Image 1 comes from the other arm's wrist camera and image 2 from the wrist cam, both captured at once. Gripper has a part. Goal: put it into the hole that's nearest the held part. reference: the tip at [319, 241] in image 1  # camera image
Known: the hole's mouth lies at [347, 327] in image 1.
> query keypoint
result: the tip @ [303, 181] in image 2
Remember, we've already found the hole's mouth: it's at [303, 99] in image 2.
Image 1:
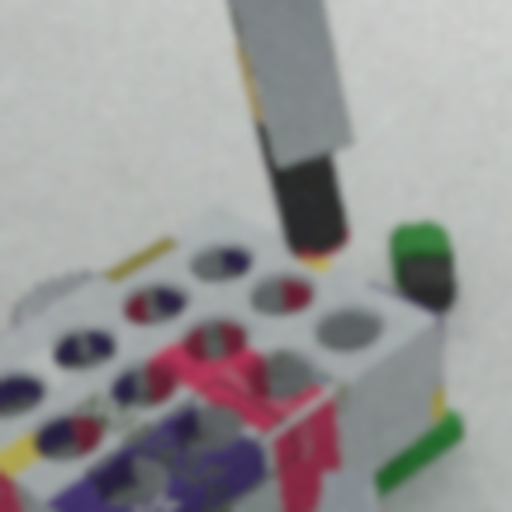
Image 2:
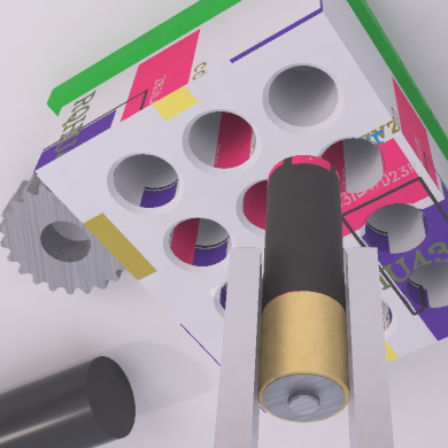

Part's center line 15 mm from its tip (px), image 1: [304, 183]
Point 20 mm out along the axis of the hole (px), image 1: [341, 252]
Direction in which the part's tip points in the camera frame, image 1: [0.13, 0.76, 0.64]
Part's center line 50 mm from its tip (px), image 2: [303, 398]
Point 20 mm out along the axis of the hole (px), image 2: [303, 150]
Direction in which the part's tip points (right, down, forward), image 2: [0.00, -0.67, 0.74]
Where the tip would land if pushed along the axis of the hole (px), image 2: [303, 118]
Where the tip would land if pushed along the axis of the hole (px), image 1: [327, 331]
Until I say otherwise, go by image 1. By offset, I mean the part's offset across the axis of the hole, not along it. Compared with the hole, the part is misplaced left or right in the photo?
Left
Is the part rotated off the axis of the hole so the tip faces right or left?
Right
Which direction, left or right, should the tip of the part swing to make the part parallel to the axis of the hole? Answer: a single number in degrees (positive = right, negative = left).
-7
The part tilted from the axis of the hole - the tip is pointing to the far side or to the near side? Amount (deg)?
Far side, 1°
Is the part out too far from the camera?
No
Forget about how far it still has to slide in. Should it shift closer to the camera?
No
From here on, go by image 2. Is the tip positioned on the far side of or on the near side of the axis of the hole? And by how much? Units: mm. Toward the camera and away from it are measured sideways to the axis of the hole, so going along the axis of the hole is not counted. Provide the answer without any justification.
Far side, 4.7 mm
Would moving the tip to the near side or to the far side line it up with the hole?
Near side
